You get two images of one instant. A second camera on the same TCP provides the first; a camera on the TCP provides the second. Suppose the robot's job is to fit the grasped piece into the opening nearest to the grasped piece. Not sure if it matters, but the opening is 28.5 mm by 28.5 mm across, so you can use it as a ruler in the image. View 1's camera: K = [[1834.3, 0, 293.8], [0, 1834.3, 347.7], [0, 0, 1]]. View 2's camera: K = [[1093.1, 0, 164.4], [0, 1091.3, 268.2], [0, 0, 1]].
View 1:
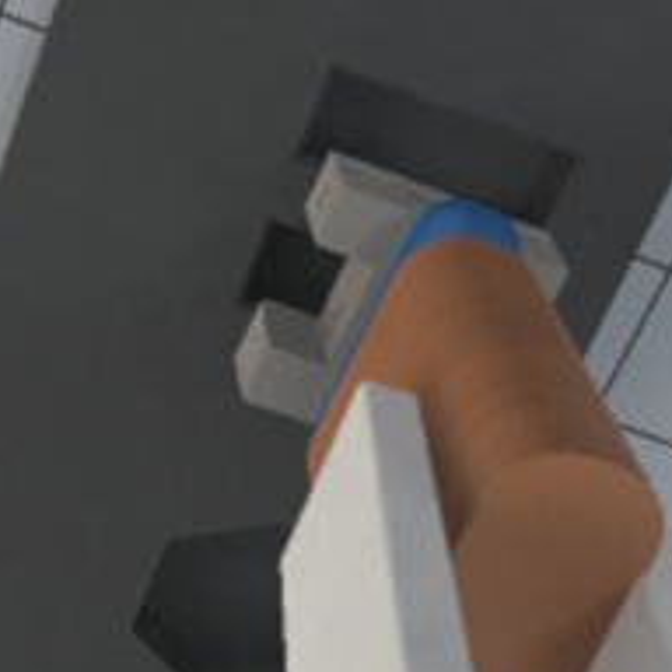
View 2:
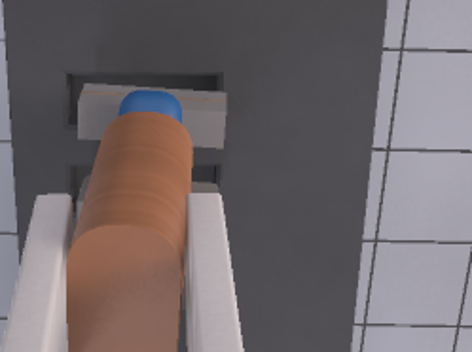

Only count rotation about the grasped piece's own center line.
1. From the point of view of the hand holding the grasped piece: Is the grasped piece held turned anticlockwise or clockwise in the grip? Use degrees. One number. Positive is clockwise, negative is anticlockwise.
+3
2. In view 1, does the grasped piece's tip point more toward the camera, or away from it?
Away
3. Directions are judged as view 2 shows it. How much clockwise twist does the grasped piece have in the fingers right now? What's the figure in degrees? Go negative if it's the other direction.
+3
